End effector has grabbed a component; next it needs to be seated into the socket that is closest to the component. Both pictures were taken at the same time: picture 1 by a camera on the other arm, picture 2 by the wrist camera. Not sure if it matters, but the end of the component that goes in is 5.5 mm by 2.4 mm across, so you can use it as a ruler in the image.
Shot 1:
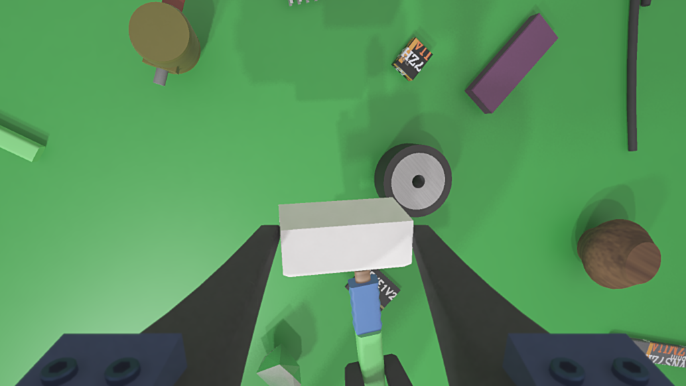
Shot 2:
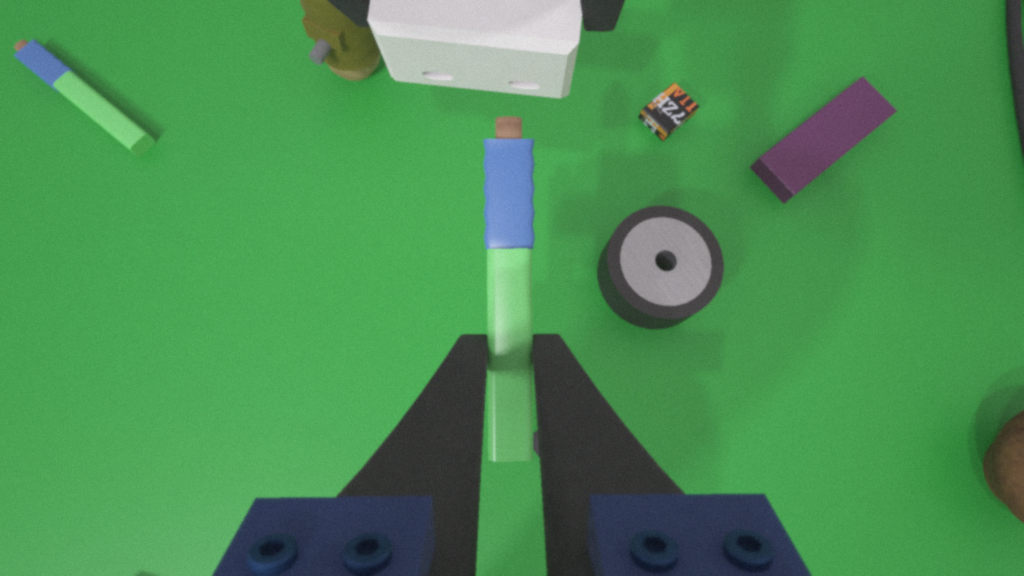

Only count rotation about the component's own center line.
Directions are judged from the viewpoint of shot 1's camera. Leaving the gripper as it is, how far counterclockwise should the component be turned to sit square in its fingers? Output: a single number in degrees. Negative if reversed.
0
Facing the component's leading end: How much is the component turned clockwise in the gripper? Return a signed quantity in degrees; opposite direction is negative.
0
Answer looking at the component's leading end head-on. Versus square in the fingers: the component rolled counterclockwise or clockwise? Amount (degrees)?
0°
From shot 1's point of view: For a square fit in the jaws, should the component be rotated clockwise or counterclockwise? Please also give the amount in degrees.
0°
